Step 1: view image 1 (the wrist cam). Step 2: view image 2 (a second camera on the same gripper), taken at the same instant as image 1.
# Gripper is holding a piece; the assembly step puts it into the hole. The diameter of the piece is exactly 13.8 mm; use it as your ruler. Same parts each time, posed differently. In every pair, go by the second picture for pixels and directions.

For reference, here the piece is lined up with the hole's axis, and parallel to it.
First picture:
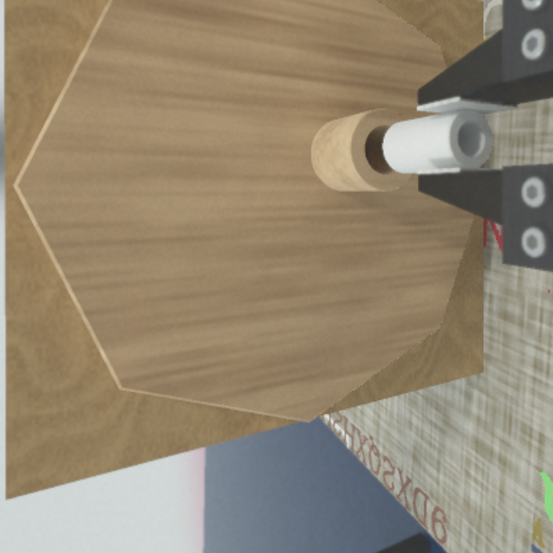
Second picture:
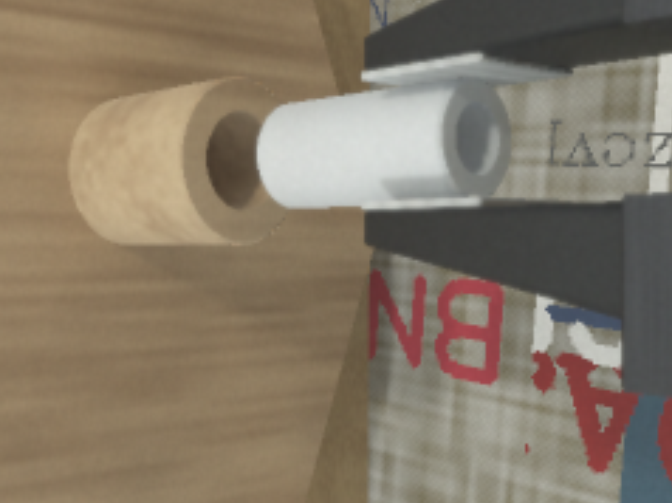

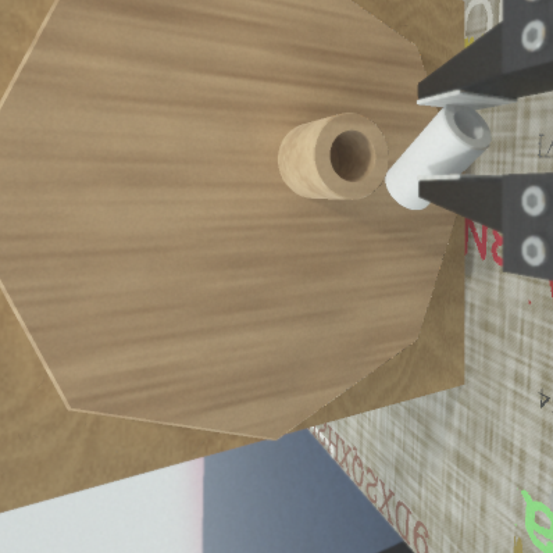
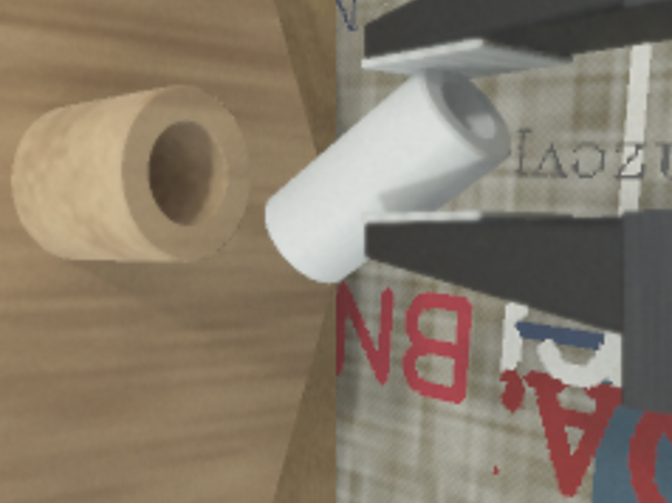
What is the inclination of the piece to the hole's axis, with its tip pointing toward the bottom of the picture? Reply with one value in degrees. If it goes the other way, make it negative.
+32

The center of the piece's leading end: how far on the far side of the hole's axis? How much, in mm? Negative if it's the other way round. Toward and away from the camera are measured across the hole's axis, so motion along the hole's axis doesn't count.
+10.0

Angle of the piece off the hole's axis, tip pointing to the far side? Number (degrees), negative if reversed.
-4
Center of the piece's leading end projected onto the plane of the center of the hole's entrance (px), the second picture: (245, 237)
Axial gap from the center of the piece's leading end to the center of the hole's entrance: 10.9 mm

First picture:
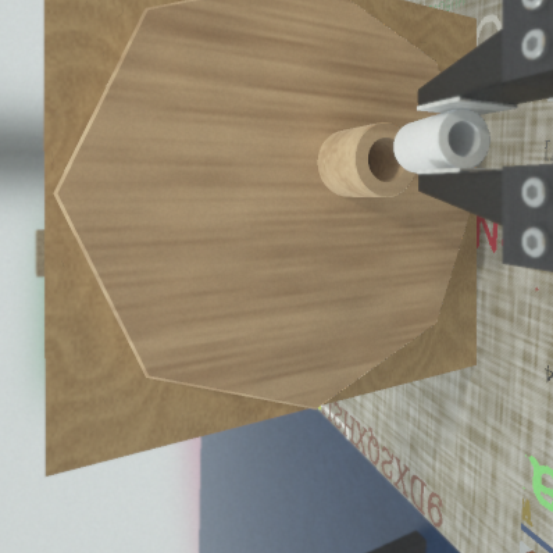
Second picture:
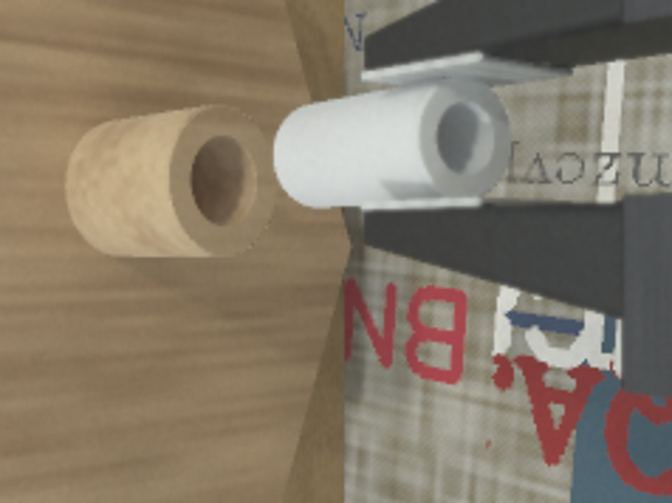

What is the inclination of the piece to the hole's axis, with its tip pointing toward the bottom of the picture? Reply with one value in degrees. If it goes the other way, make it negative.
+1

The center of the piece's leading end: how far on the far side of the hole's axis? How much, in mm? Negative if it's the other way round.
-4.0

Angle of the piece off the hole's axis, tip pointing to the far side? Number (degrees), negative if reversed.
+13
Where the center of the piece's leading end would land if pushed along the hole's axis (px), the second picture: (204, 166)
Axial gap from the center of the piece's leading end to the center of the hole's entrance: 21.6 mm

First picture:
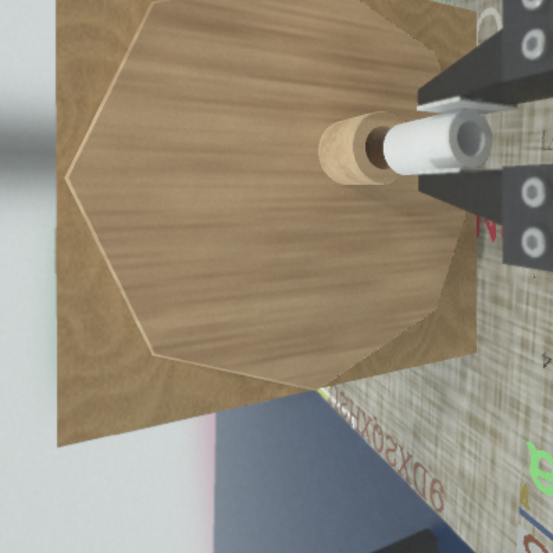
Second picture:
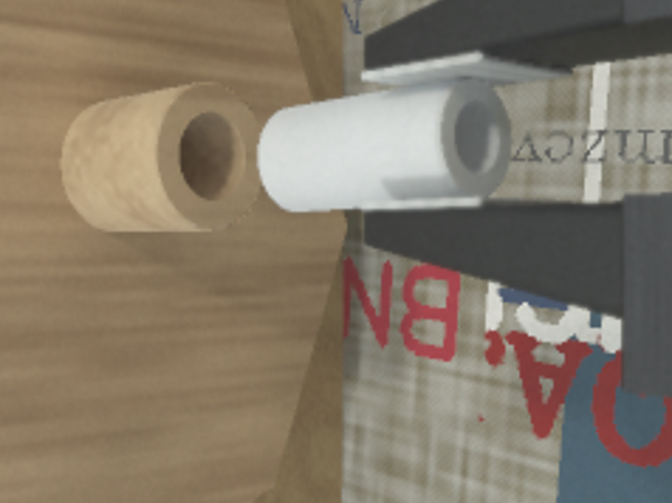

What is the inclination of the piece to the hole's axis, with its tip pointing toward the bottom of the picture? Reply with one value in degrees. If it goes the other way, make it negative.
+1

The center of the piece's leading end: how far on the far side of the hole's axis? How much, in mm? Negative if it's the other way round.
-9.2

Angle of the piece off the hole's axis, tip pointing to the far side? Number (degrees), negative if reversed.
0
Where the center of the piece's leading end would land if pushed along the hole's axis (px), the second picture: (168, 171)
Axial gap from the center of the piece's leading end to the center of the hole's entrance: 25.8 mm
